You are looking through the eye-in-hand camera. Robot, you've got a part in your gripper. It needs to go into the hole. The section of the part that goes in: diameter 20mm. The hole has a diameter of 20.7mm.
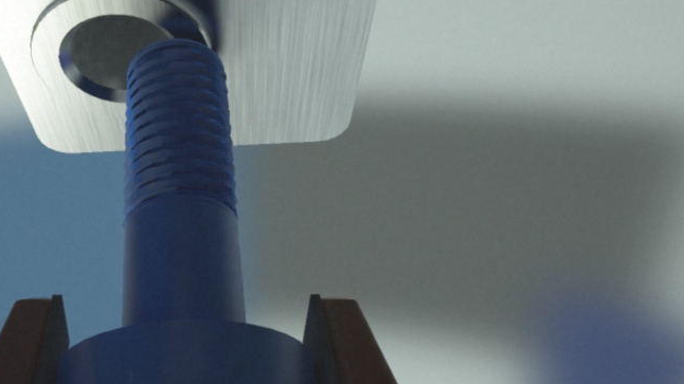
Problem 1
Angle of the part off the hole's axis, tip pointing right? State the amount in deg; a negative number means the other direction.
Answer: -1

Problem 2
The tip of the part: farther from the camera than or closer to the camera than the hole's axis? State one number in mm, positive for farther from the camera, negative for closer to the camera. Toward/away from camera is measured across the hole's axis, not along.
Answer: 0.5

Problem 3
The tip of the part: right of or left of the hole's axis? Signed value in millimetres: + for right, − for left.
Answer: 10.8

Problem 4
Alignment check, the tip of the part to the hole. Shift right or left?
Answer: Left

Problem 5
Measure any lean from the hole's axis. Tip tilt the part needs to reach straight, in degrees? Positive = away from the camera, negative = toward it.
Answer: -3°

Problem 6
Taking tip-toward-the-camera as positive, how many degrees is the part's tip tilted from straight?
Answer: -3 degrees

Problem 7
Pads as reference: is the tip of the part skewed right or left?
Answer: Left

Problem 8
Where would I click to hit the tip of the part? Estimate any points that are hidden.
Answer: (176, 74)

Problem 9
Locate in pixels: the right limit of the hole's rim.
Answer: (174, 65)

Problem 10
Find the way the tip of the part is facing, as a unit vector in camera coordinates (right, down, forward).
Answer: [-0.03, -0.86, 0.51]

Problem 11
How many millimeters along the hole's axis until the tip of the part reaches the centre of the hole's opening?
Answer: 1.9 mm

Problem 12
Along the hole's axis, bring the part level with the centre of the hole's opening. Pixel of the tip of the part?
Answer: (176, 66)

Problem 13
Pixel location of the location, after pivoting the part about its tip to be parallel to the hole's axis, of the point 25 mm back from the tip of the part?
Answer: (175, 179)

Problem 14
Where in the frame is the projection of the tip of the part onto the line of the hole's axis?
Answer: (121, 69)

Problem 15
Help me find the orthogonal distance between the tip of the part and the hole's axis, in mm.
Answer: 10.8
